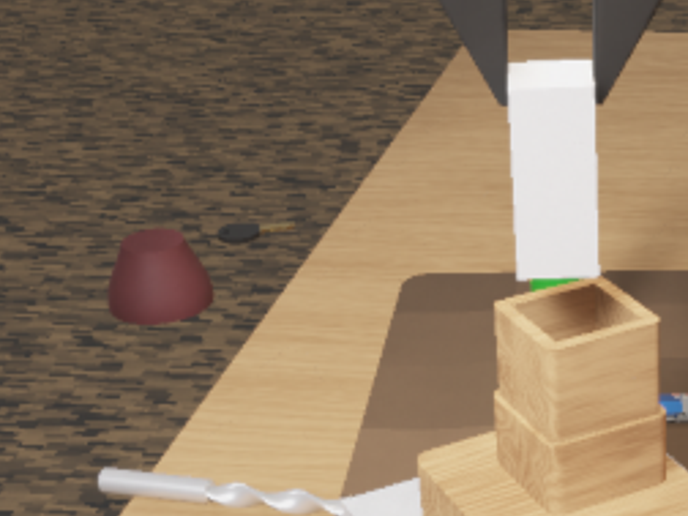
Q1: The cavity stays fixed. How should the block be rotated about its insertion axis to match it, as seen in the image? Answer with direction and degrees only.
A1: counterclockwise 27 degrees

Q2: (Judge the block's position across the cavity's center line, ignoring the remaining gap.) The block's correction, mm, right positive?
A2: 5.5 mm
